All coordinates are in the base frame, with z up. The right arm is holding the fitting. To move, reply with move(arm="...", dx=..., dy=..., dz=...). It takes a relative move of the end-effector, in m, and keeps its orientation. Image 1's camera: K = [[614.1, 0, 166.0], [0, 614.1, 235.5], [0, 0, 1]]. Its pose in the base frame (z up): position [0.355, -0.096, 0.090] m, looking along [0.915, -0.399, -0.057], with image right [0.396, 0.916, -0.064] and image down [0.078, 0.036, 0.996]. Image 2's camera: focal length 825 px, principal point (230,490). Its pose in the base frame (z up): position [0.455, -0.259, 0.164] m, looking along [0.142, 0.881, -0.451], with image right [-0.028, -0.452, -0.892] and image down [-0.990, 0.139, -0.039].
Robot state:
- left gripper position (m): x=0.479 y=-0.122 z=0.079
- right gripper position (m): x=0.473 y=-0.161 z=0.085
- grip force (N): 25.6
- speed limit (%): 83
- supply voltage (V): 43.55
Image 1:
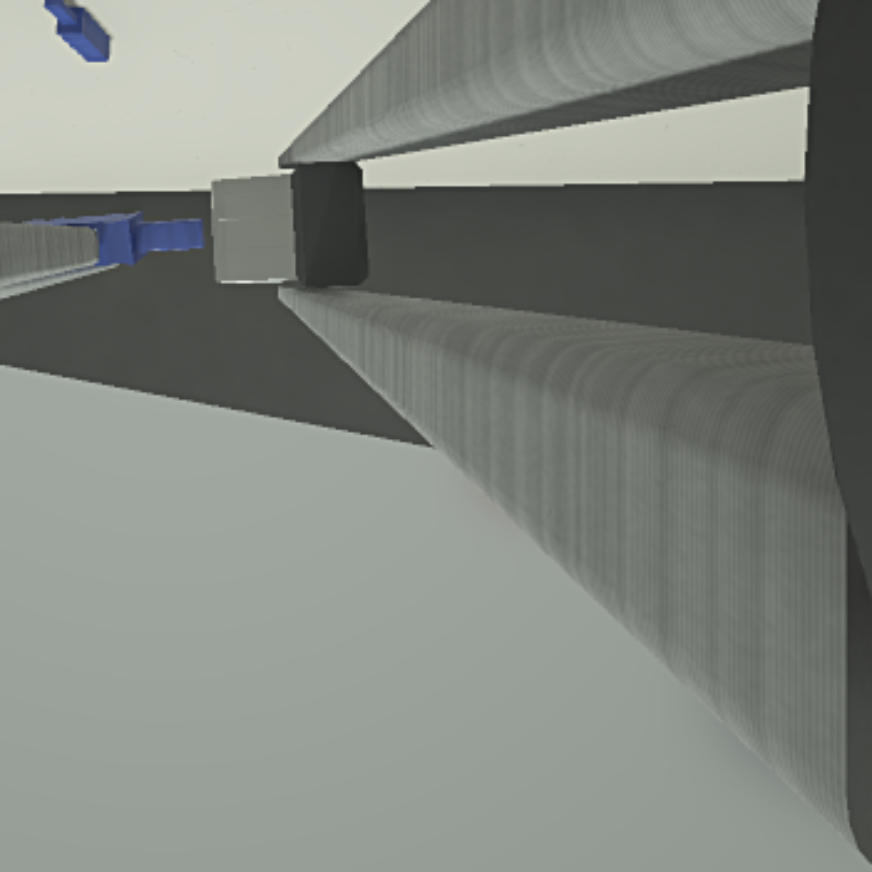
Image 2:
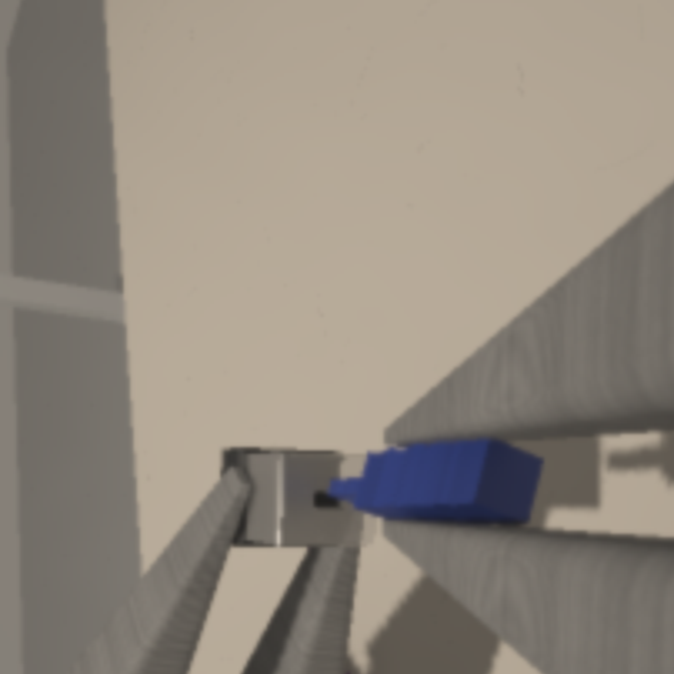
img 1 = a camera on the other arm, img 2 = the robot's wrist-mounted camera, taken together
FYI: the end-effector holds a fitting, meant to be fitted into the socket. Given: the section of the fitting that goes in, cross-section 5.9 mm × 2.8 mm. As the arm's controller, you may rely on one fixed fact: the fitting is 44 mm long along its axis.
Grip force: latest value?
25.6 N
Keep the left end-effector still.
move(arm="left", dx=0.000, dy=0.000, dz=0.000)
